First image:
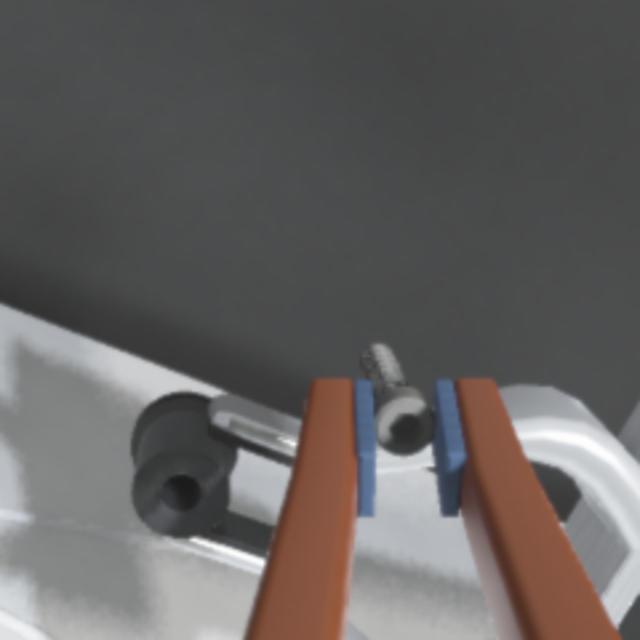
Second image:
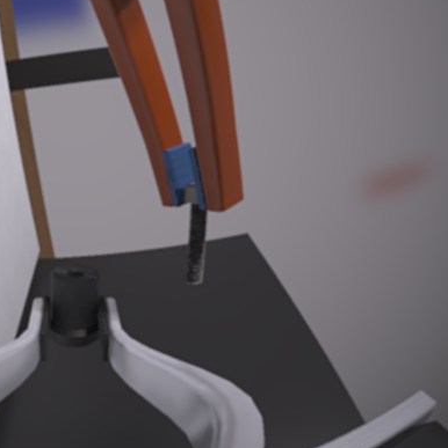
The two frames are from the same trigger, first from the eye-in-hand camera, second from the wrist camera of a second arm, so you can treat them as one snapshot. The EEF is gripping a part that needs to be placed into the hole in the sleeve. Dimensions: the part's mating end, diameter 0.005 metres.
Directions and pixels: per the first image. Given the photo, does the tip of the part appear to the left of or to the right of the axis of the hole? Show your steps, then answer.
Leading end at [377, 360], hole at [181, 495]
Gap along the axis ≈ 2.7 mm
Pushed straight in, it lands at [374, 354]
Its miss has a component of 209.1 px to the right
Scale that way ≈ 6.74 px/mm
Offset = 209.1 / 6.74 = 31.0 mm
=> right

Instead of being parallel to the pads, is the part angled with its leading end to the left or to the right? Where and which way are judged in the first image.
left

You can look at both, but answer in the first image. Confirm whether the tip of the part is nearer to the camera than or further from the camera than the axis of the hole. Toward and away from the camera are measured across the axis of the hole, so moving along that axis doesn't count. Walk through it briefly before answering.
The first image: leading end at [377, 360], hole at [181, 495]
The second image: leading end at [193, 280], hole at [75, 272]
Let g be the gap along the axis, d the offset away from the first image's camera, and s the offset to the right in the first image
s ≈ 31.0 mm
In the first image it looks -21.5 mm out along the axis: 0.42 g + 0.89 d - 0.2 s = -21.5
In the second image it looks -3.7 mm out along the axis: 0.93 g - 0.2 d - 0.32 s = -3.7
Solving: g = 2.7 mm, d = -18.5 mm
=> nearer
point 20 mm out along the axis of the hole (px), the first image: [175, 557]
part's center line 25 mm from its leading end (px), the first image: [403, 422]
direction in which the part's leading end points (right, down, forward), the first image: [-0.08, -0.36, 0.93]
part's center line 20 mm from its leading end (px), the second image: [198, 211]
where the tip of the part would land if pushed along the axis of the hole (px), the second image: [192, 289]
